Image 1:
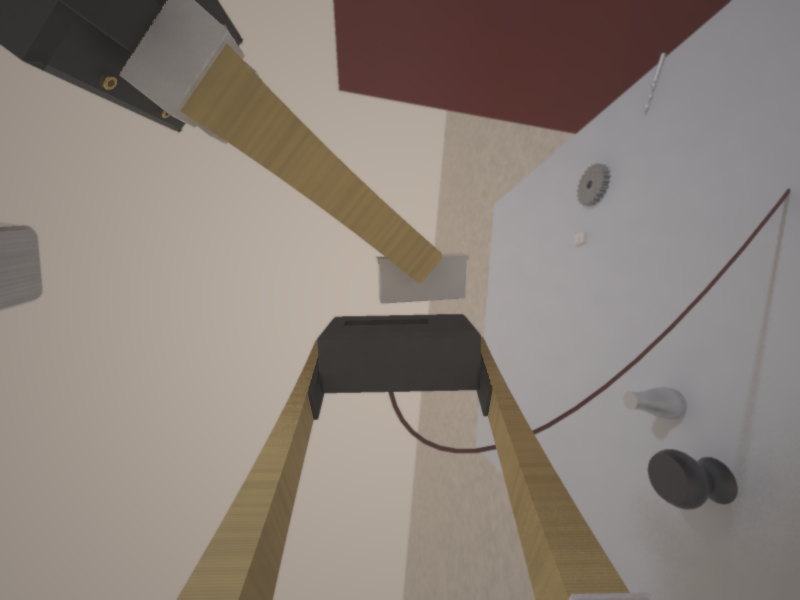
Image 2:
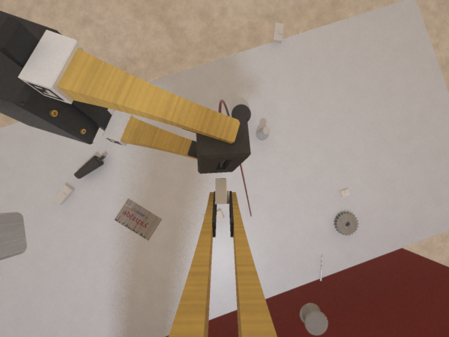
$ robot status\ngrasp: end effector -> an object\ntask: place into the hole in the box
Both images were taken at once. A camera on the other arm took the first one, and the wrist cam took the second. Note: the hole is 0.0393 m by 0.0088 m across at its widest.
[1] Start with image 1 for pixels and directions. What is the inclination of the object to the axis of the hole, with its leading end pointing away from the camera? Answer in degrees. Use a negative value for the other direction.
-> 4
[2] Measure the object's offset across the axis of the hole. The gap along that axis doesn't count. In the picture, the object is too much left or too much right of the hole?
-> Too much right
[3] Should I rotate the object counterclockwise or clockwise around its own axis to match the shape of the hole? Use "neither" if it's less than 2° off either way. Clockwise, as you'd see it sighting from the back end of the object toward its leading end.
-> Clockwise
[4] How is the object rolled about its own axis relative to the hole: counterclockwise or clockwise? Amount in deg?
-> 10° counterclockwise
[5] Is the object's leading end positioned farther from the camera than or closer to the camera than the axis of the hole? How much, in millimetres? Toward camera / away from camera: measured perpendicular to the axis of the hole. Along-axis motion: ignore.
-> 0.6 mm farther
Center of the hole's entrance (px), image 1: [386, 322]
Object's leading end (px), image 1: [422, 298]
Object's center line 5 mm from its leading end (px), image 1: [422, 288]
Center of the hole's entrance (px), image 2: [223, 165]
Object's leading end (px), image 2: [222, 180]
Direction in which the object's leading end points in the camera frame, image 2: [-0.01, -0.98, 0.17]
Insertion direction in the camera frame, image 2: [-0.08, -0.98, 0.17]
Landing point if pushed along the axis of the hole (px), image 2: [221, 168]
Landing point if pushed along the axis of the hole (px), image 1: [422, 321]
